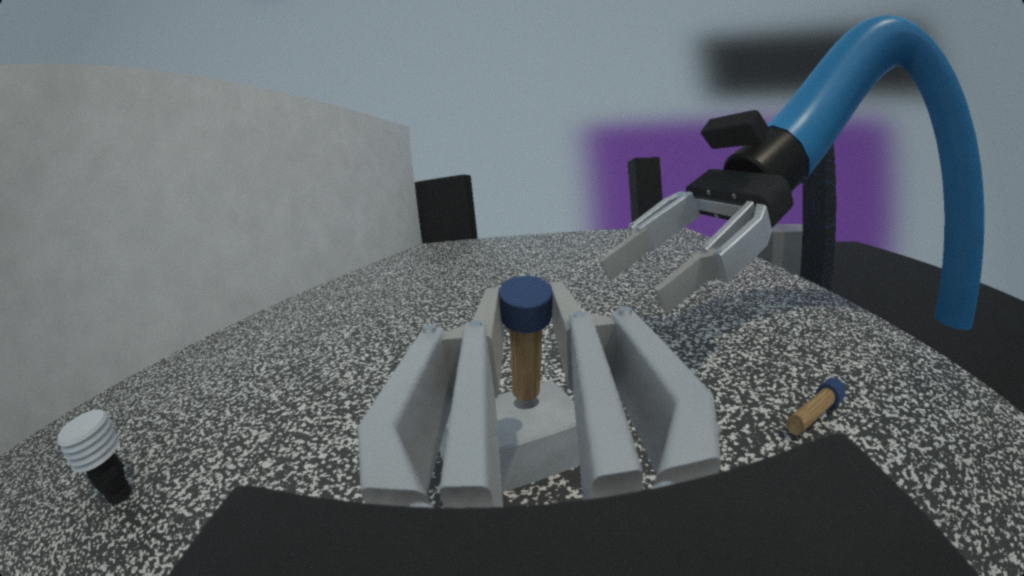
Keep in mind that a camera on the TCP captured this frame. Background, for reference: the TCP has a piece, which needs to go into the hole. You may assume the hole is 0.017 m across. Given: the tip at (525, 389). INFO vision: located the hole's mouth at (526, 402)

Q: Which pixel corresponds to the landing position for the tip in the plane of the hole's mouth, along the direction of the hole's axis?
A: (529, 429)

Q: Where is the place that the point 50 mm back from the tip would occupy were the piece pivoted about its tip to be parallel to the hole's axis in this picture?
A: (517, 304)

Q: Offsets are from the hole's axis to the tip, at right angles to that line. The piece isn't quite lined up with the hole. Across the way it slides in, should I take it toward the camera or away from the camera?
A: away

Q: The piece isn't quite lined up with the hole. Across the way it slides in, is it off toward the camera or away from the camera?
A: toward

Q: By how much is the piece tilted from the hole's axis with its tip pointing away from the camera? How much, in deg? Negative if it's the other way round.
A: 21.1

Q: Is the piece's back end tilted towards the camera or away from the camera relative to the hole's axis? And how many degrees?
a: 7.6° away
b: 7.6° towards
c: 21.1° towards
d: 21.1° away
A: c

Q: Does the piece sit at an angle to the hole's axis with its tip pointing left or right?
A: Left

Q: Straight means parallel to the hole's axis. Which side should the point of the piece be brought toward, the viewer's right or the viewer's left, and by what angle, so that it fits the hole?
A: The viewer's right, 3.5°

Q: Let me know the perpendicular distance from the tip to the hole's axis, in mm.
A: 30.6 mm
